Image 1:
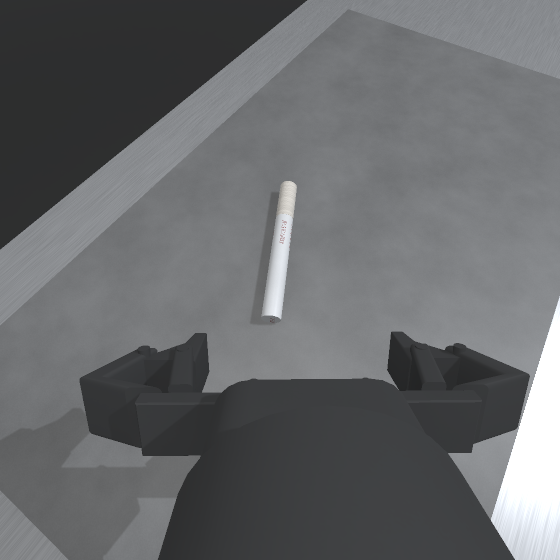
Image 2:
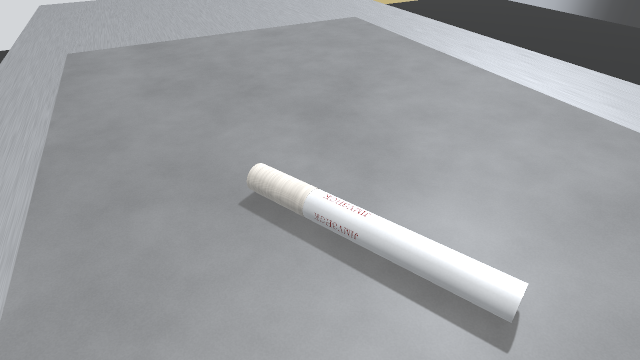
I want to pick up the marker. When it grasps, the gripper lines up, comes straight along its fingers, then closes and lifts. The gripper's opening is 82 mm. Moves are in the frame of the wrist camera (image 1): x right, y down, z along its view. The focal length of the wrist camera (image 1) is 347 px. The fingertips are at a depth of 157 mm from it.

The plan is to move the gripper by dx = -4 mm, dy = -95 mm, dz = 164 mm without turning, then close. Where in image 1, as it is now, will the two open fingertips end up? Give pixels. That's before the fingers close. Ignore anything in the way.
(240, 212) and (329, 212)

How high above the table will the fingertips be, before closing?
13 mm

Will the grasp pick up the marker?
Yes

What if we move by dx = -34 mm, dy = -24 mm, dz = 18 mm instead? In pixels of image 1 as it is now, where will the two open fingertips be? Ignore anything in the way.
(149, 298) and (311, 297)

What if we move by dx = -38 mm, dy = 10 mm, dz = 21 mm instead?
(142, 363) and (302, 362)

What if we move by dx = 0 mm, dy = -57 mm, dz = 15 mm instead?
(214, 231) and (379, 230)

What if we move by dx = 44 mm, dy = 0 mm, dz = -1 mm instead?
(306, 353) and (488, 352)
